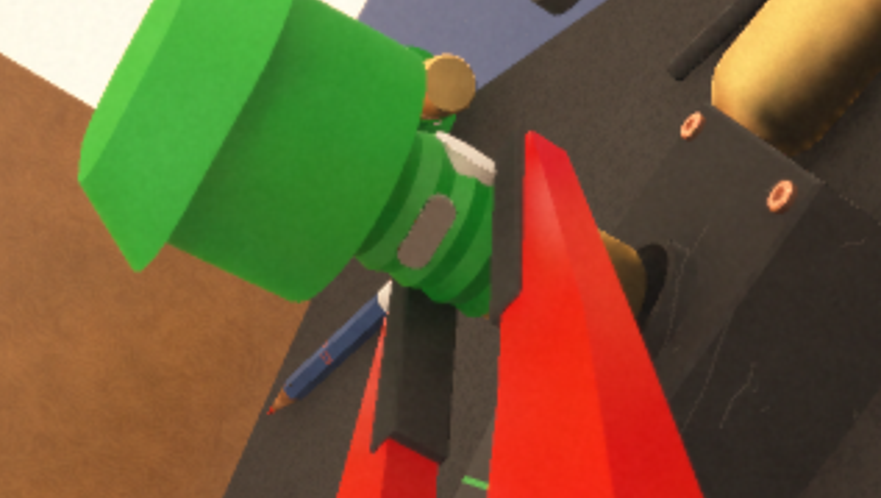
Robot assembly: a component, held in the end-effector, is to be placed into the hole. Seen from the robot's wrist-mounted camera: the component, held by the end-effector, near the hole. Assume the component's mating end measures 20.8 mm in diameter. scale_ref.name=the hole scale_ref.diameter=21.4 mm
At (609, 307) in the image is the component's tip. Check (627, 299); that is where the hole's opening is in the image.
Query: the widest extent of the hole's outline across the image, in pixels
126 px
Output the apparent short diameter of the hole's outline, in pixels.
52 px
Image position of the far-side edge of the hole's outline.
(605, 286)
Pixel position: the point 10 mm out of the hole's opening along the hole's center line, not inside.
(580, 270)
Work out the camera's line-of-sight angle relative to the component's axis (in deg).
60°
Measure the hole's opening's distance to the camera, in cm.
22.4 cm
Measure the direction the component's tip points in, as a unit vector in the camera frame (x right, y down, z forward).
[0.81, 0.41, 0.42]
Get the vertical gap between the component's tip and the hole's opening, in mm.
4.0 mm
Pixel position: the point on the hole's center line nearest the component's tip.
(608, 287)
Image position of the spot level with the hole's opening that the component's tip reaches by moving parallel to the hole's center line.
(628, 318)
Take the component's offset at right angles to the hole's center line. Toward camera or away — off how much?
4.4 mm toward the camera.
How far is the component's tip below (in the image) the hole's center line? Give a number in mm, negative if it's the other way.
+2.7
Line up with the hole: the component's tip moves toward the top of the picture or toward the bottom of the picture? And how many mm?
Up, 2.7 mm
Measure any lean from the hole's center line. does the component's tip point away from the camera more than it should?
yes
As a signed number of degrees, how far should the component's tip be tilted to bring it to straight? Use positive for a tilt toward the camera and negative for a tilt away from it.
+6°
